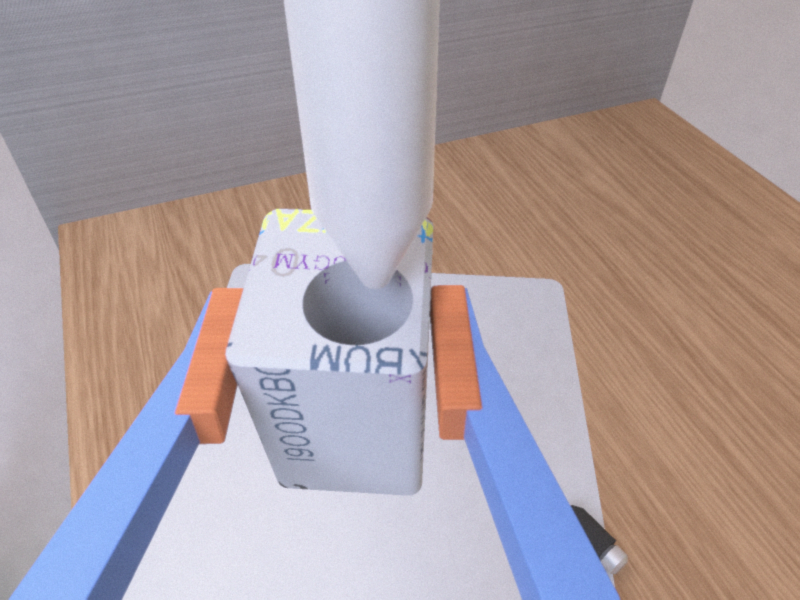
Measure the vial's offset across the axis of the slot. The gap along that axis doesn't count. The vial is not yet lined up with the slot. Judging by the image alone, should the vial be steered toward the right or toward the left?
Toward the left
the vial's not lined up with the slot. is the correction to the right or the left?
to the left
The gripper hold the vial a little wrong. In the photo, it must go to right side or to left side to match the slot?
Left side
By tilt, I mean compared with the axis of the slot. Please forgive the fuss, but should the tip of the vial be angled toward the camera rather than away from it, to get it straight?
No
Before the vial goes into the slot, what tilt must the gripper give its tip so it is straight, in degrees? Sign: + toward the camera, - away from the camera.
-7°
